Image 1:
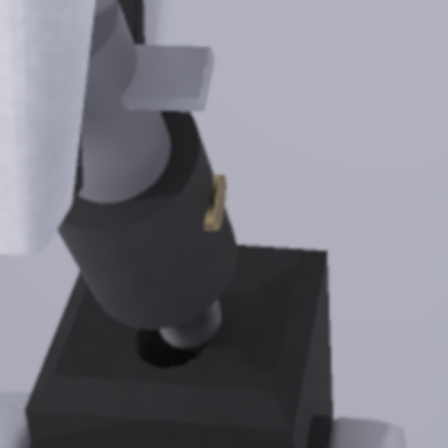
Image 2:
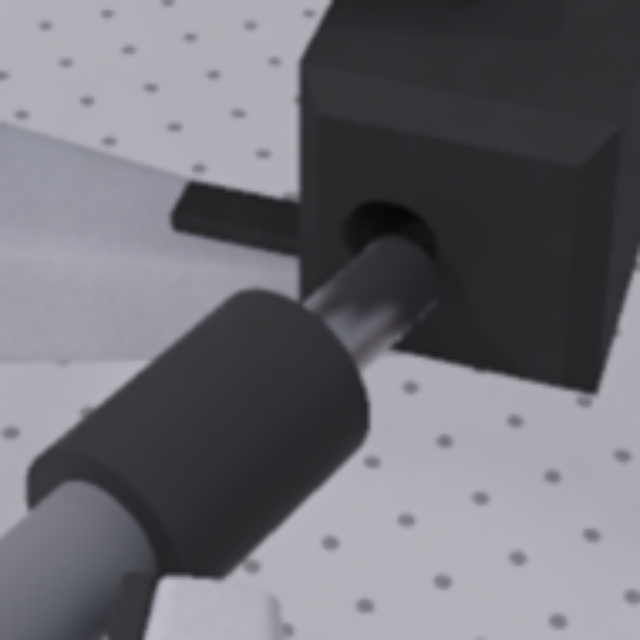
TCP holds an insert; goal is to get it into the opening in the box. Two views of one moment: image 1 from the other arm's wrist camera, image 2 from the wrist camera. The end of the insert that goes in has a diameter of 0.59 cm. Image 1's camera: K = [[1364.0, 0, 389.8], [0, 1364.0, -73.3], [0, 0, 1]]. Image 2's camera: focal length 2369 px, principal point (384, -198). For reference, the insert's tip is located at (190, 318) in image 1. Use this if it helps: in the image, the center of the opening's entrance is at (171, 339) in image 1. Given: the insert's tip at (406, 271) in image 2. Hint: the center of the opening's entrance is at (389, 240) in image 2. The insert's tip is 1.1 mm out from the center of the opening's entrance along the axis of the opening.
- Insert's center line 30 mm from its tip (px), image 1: (117, 156)
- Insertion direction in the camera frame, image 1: [0.00, 0.86, 0.52]
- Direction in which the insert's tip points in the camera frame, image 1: [0.07, 0.63, 0.77]
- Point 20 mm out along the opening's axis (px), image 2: (298, 451)
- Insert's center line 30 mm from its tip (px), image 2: (110, 537)
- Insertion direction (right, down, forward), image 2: [0.28, -0.50, 0.82]
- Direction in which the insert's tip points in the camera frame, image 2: [0.59, -0.38, 0.71]
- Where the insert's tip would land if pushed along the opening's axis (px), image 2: (411, 261)
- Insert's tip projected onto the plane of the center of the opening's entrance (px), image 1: (191, 327)
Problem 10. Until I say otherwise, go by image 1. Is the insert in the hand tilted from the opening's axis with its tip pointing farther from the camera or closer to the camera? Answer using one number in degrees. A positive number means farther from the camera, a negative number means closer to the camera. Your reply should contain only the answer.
18
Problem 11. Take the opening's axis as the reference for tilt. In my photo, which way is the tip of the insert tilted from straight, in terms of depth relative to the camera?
Away from the camera
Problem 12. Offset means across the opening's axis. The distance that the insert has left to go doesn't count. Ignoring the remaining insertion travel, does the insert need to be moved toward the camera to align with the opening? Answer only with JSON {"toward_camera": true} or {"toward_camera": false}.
{"toward_camera": true}
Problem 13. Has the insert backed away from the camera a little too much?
Yes
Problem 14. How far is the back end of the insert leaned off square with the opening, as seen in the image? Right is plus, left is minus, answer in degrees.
-8°
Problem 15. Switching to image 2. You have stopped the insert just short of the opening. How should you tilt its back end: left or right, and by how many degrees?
Right, 20°
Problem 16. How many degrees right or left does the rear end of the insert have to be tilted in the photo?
20° right.
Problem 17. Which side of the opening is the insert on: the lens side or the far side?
the far side
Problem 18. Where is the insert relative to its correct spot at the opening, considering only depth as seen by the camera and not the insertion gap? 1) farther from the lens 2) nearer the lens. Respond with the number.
1
